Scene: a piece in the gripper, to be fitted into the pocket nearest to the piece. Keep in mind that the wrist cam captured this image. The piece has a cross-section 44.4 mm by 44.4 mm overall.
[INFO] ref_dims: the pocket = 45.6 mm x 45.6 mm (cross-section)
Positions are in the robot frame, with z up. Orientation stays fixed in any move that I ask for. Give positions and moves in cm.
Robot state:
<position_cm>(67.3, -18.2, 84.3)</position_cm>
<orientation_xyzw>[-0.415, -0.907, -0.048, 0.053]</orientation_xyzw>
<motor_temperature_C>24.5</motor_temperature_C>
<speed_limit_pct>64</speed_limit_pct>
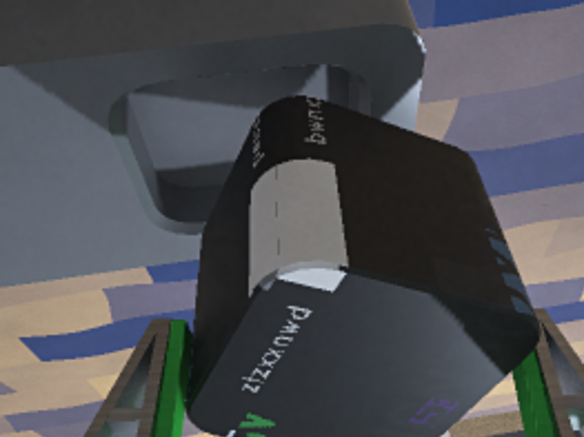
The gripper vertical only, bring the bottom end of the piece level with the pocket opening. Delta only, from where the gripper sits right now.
(0.0, 0.0, -1.5)
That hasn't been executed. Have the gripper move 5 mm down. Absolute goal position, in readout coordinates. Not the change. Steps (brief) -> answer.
Now at (67.3, -18.2, 84.3)
Move by (0.0, 0.0, -0.5)
x: 67.3 + 0.0 = 67.3
y: -18.2 + 0.0 = -18.2
z: 84.3 - 0.5 = 83.8
Final answer: (67.3, -18.2, 83.8)
